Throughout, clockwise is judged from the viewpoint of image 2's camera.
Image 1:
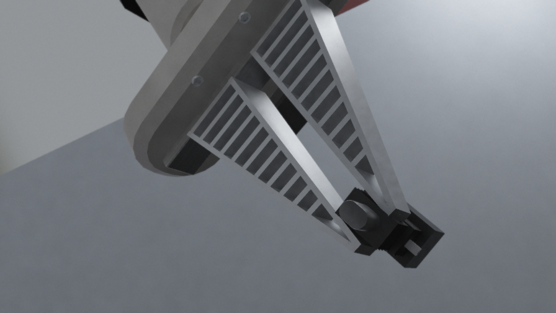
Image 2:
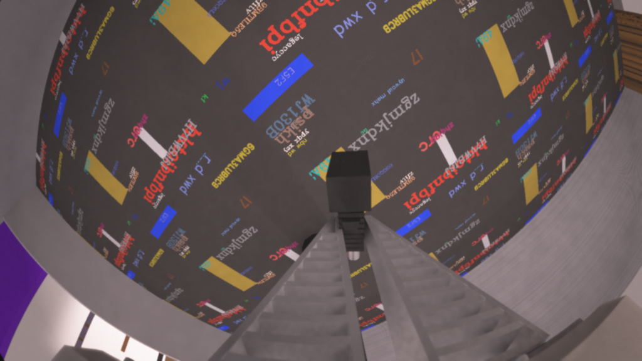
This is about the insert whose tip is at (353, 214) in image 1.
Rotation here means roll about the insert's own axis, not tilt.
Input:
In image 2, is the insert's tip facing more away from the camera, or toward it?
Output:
Away

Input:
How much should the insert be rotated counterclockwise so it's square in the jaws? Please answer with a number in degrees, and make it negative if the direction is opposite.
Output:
7

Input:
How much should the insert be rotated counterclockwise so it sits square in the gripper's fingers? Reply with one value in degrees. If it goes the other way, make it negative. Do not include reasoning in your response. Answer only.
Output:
7
